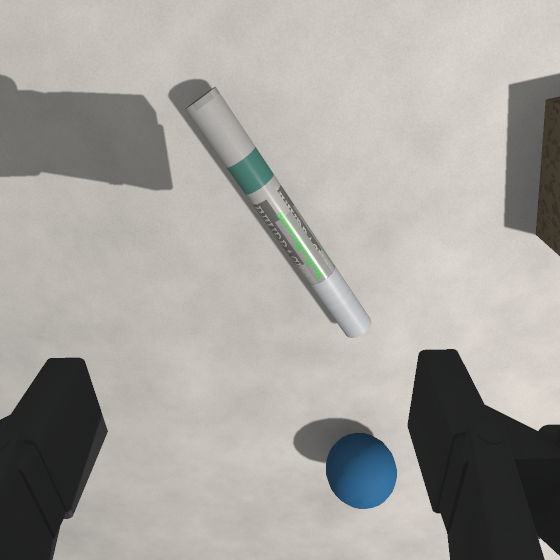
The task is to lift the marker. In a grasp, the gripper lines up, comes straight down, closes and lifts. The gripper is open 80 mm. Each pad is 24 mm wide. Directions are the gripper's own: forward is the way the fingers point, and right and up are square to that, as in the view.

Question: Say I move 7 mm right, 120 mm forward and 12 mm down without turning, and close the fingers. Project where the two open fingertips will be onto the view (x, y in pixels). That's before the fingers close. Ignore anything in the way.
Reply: (202, 237) and (364, 233)

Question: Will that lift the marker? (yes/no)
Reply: yes
